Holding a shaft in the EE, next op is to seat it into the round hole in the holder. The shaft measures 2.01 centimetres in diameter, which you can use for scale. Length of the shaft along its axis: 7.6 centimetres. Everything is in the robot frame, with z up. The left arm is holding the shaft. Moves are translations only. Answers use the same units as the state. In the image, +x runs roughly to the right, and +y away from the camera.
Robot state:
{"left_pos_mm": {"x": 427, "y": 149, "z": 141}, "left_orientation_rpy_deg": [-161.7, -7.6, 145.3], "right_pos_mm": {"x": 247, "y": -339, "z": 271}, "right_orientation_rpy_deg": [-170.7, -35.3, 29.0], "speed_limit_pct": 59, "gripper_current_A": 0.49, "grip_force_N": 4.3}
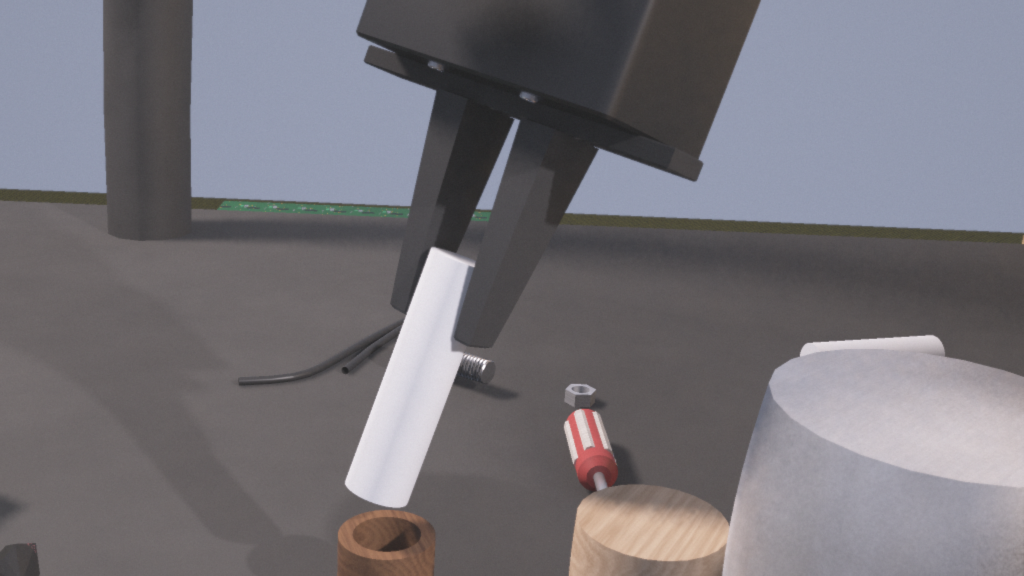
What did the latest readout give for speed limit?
59%
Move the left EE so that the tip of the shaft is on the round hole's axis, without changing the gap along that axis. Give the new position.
{"x": 431, "y": 148, "z": 141}
